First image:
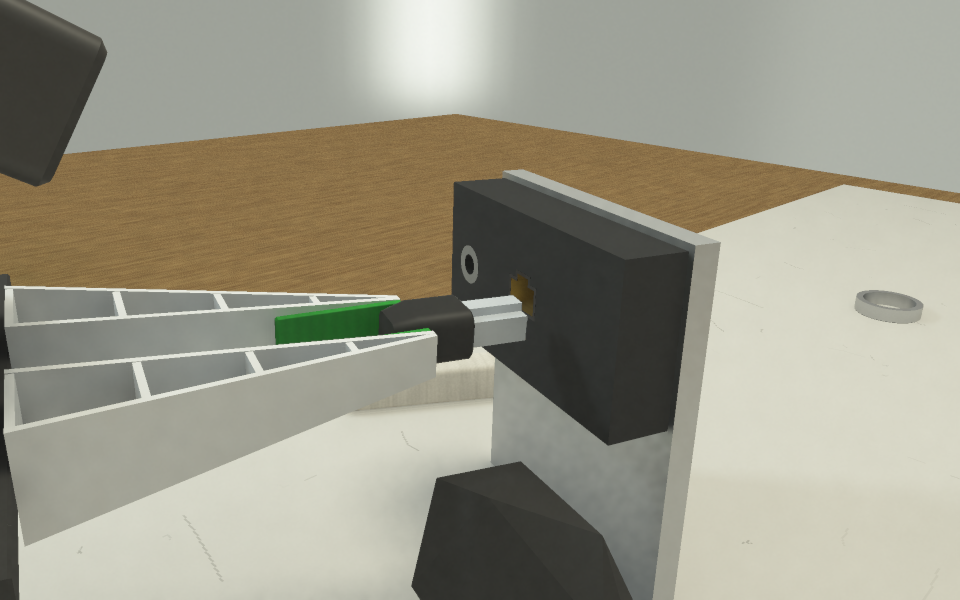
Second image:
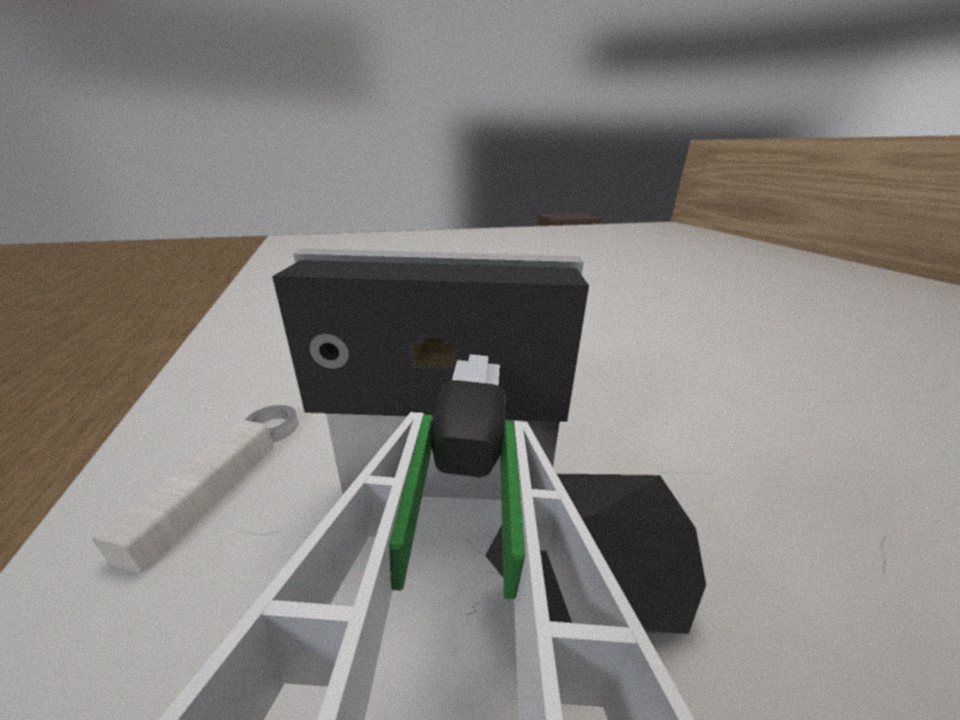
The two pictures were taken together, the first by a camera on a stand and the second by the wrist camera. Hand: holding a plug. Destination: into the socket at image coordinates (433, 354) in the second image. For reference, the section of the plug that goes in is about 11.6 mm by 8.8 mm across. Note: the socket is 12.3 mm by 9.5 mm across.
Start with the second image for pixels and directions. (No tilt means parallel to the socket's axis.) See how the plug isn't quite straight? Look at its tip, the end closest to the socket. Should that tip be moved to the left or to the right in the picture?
Left

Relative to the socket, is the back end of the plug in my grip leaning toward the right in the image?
No

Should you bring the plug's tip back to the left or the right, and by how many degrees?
The left, 3°

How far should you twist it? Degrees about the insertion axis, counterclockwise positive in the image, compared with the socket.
+4

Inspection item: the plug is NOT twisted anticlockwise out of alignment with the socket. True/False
True

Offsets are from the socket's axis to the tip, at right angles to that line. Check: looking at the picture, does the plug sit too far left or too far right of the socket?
Too far right

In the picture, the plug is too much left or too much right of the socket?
Too much right
